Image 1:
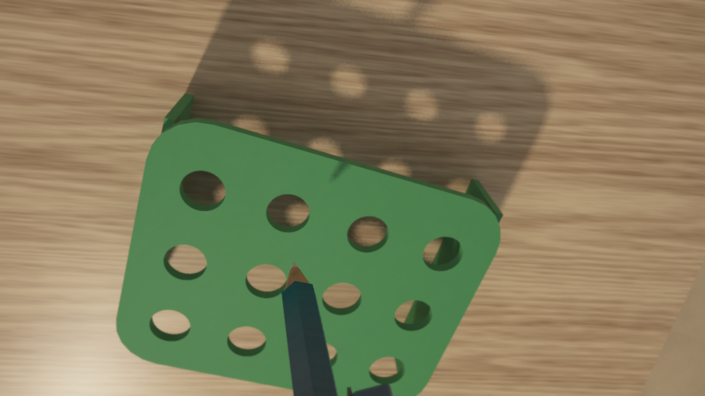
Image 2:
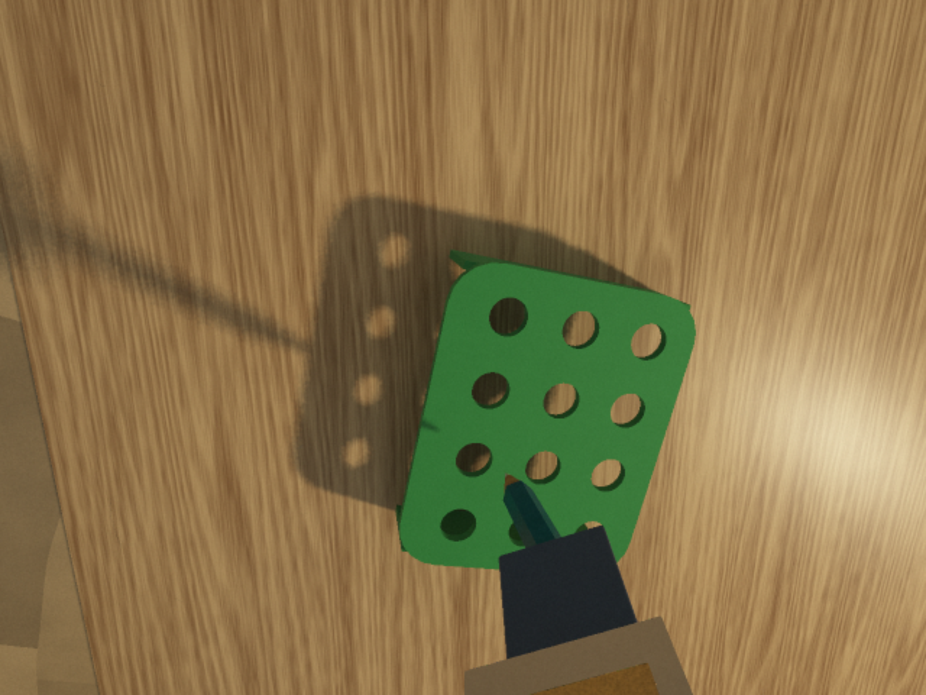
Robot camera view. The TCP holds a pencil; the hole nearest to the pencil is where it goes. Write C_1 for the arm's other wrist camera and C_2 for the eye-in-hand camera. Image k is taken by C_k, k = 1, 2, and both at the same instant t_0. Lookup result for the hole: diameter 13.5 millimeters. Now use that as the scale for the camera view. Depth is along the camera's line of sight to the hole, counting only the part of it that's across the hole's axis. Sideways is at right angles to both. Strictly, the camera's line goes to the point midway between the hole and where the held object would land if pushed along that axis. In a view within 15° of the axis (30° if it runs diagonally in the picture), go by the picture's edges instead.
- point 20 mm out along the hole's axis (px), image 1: (285, 247)
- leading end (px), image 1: (293, 263)
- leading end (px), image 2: (506, 474)
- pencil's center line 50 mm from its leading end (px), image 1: (315, 389)
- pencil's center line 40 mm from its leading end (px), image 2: (537, 531)
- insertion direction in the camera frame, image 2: [-0.19, -0.28, 0.94]
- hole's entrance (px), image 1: (288, 213)
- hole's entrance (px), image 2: (474, 460)
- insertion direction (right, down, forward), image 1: [-0.07, -0.44, 0.90]
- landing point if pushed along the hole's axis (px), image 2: (494, 451)
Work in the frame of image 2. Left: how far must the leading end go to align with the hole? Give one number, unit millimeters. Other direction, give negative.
7.8
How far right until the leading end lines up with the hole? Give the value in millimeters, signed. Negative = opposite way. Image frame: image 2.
-7.8
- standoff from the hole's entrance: 16.7 mm
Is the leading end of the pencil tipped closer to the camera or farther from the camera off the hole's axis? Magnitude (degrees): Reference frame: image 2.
farther, 7°
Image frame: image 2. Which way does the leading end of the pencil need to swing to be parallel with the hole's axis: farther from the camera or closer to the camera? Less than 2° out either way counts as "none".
closer
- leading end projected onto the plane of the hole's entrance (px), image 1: (295, 234)
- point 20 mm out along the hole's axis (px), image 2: (486, 488)
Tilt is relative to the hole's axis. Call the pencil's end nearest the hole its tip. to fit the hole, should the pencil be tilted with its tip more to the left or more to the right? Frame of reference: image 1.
right
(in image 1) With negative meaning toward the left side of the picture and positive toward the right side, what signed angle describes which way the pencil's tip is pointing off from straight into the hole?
-6°
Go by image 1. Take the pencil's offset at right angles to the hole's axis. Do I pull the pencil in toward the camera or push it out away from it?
Pull it in toward the camera, 7.3 mm.
